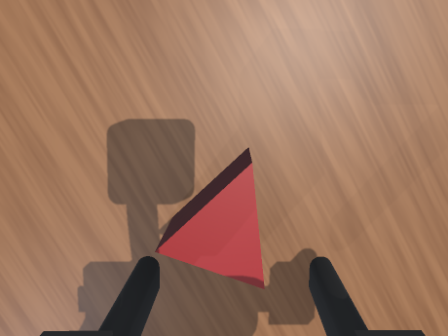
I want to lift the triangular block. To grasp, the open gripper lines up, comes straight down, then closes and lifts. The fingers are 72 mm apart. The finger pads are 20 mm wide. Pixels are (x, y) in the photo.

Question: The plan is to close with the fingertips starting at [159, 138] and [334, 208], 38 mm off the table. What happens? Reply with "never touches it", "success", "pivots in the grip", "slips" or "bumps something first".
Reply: never touches it
